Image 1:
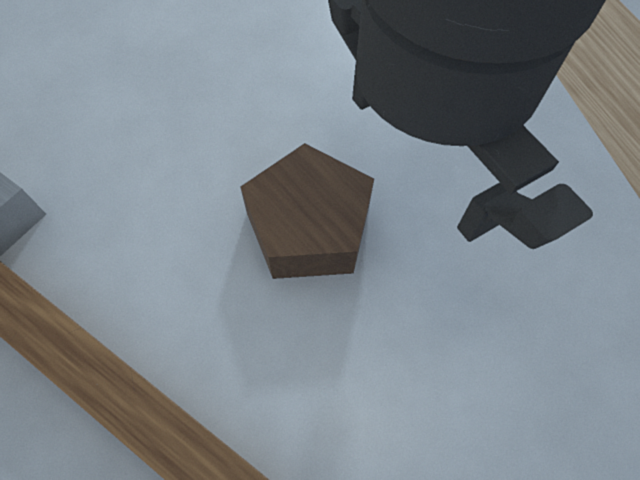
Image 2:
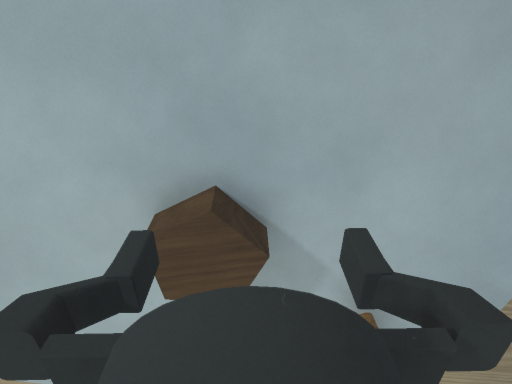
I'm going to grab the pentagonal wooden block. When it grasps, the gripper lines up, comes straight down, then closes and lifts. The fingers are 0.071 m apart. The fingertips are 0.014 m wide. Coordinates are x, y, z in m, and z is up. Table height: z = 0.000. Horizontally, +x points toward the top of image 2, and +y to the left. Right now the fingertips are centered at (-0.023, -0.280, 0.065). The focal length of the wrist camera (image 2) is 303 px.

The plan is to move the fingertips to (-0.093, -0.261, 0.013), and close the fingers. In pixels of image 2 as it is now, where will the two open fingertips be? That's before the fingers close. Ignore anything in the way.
(165, 282) and (275, 281)

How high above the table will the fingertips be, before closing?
0.013 m

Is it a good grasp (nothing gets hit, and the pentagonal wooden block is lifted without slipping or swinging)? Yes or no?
Yes
